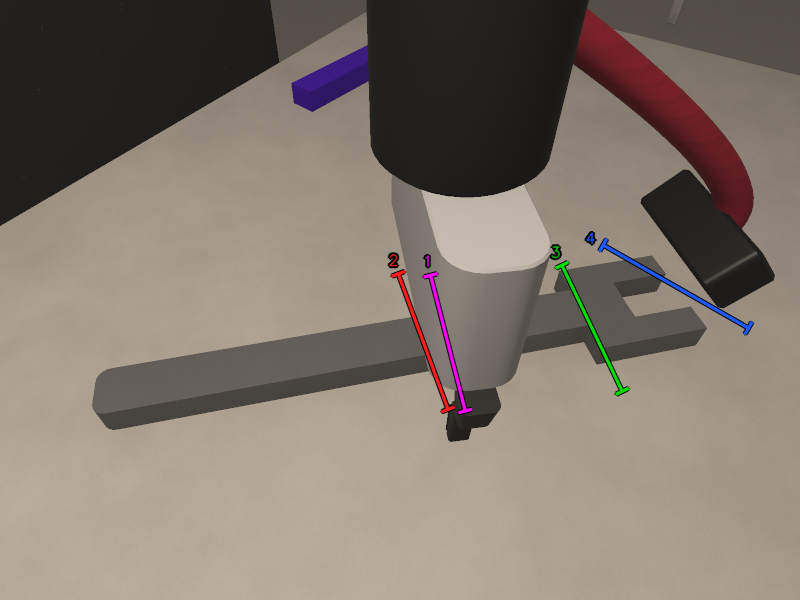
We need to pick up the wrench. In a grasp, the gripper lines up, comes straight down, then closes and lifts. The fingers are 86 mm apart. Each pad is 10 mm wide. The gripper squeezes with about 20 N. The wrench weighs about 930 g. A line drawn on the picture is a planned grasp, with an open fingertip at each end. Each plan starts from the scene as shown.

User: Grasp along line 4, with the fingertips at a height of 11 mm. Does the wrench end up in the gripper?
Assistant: No

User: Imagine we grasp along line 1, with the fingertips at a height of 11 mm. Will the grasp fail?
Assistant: No.
